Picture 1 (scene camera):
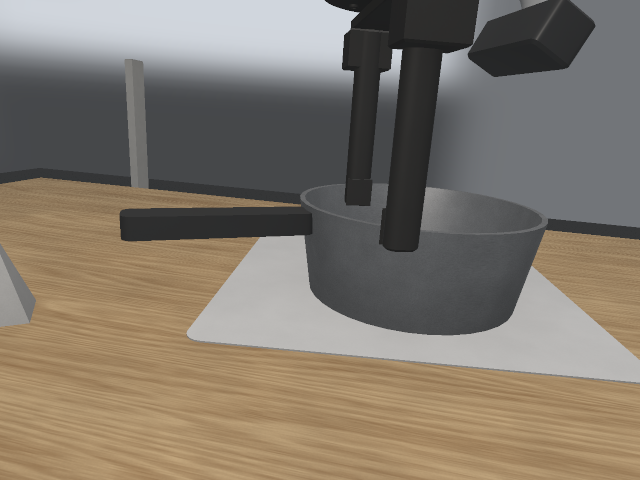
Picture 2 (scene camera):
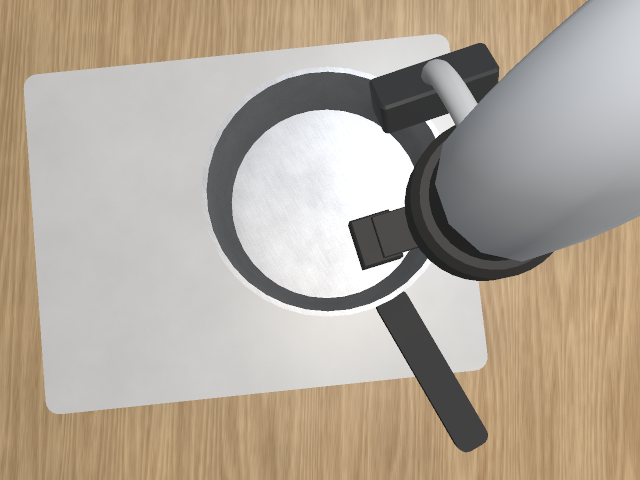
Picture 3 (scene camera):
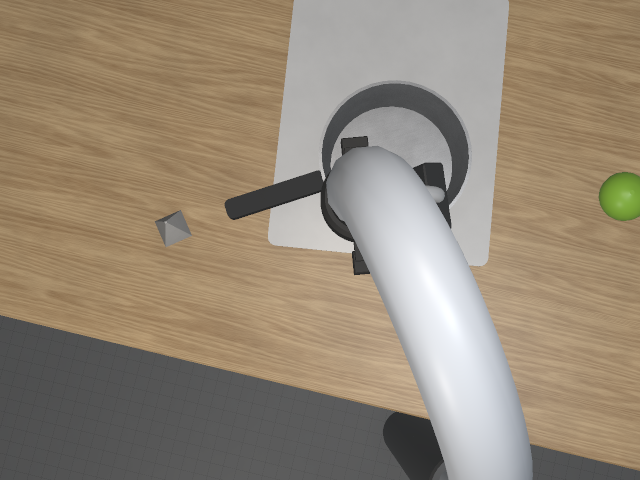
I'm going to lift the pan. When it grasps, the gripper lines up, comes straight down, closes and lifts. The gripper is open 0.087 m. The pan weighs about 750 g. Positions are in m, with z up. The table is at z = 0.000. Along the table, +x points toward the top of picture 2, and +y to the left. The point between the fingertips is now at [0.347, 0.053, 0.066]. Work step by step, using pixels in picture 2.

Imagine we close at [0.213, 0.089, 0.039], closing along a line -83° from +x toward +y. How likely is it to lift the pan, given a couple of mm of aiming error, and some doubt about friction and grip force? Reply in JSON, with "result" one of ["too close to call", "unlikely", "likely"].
Open fingertips: [326, 437] and [453, 422]
Their height above the table: 0.039 m
Way in: a finger hits the pan at [476, 428].
Answer: {"result": "unlikely"}
